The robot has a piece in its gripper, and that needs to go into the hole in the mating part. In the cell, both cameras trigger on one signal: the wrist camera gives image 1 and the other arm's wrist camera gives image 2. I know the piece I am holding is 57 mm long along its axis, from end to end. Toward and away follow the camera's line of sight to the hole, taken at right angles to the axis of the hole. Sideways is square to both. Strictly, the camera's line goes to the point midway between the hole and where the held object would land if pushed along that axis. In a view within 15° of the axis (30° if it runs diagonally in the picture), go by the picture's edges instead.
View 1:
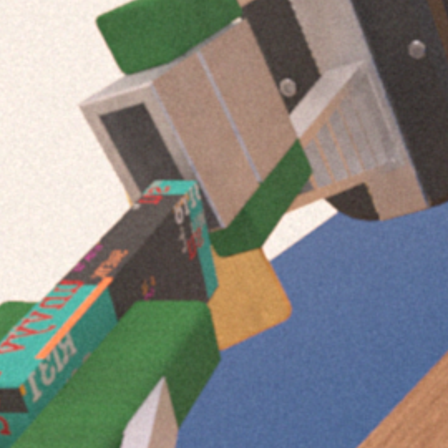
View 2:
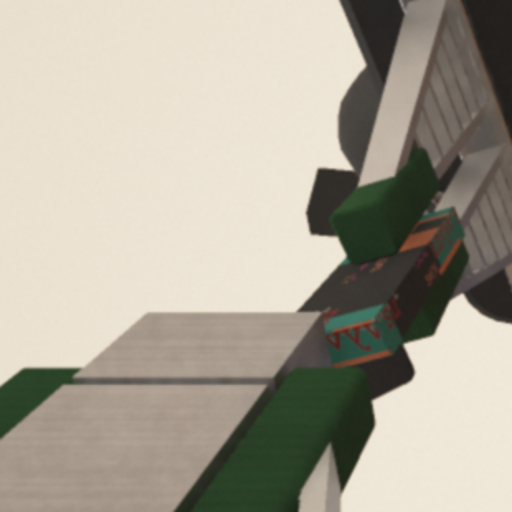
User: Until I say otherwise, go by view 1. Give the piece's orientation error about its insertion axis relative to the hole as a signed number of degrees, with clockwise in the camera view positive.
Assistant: 16.1°

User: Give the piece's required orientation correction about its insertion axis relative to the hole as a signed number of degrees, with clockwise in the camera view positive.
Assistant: -16.1°

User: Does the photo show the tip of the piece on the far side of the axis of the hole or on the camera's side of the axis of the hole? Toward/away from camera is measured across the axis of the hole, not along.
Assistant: Far side

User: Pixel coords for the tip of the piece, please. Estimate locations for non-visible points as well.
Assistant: (189, 234)

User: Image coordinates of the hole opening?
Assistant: (152, 168)

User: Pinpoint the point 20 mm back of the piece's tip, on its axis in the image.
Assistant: (143, 292)

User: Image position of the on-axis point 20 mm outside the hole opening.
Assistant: (97, 217)

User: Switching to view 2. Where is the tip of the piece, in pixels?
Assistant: (327, 352)

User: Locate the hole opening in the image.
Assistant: (245, 350)

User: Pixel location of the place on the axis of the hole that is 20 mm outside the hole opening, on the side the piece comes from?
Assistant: (291, 295)

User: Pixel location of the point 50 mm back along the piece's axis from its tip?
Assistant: (409, 243)

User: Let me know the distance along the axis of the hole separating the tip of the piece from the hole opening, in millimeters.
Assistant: 3 mm

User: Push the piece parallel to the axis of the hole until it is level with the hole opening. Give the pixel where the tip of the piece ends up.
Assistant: (321, 361)

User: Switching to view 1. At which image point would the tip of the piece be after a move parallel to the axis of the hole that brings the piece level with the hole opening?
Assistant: (195, 226)
